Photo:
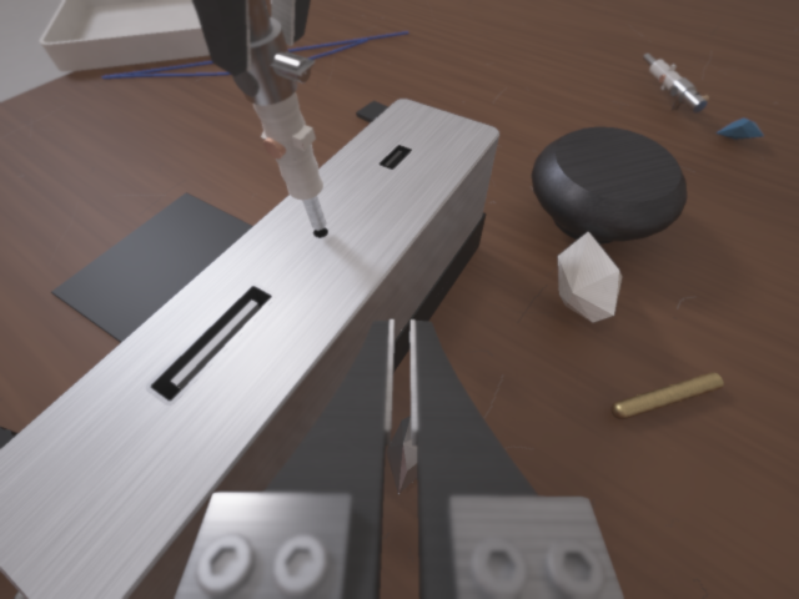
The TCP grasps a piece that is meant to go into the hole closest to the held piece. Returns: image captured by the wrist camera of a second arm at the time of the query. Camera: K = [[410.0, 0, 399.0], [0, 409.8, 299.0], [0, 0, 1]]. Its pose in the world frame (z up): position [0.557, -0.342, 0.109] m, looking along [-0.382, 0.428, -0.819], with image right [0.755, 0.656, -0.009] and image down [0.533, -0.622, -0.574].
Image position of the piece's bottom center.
(319, 224)
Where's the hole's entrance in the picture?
(320, 232)
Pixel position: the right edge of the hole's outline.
(328, 230)
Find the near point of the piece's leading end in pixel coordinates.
(320, 230)
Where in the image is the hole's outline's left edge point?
(313, 233)
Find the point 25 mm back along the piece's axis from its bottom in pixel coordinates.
(295, 156)
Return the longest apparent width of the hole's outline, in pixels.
16
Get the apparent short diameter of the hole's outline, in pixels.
11
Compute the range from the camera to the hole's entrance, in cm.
12.8 cm
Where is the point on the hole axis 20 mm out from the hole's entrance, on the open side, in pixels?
(308, 178)
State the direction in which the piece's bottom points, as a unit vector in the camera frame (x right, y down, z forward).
[0.07, 0.51, 0.86]
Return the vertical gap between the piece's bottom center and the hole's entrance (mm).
3.3
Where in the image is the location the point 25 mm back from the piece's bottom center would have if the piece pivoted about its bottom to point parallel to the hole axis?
(301, 151)
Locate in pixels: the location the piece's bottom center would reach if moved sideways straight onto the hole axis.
(318, 224)
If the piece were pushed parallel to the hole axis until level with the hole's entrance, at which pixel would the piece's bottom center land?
(320, 232)
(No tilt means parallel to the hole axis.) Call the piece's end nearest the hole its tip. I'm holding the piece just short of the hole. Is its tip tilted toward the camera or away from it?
Away from the camera.
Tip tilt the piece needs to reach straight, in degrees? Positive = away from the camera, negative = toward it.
-3.3°
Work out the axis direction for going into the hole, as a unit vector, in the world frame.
[0.00, 0.00, -1.00]
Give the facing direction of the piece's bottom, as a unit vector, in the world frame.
[-0.01, 0.10, -1.00]
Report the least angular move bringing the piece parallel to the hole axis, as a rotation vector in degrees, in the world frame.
[-5, 0, 0]
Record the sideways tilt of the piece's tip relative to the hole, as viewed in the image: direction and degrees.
Right, 4.4°
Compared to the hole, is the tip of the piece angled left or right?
Right.
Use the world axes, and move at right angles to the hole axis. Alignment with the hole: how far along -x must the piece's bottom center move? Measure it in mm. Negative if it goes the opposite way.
0.1
